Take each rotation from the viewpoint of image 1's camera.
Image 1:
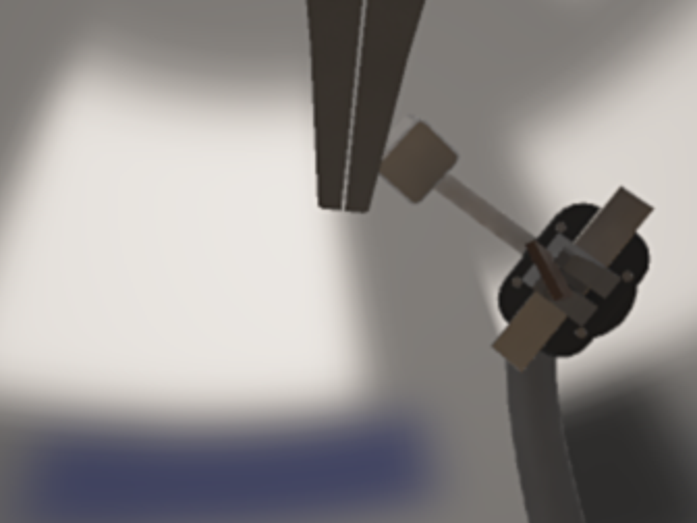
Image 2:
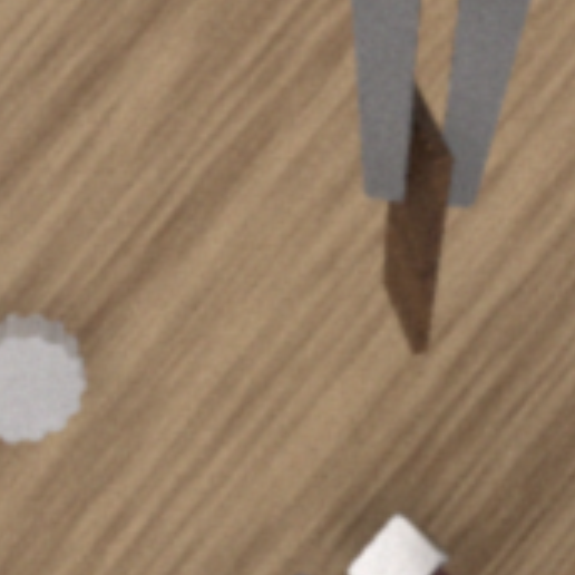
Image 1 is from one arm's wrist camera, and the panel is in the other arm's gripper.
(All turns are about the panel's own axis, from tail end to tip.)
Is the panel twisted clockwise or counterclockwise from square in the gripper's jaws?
clockwise
